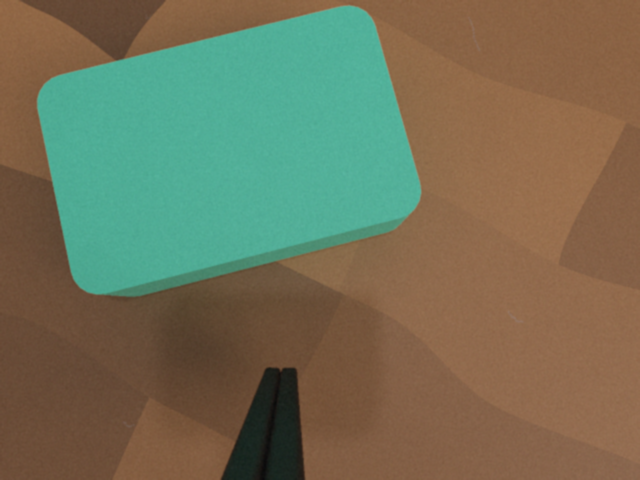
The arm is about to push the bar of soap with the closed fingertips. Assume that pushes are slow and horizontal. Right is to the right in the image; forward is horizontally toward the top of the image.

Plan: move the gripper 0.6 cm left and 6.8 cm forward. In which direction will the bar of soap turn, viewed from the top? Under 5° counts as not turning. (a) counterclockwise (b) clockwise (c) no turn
a

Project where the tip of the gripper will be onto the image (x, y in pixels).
(262, 137)
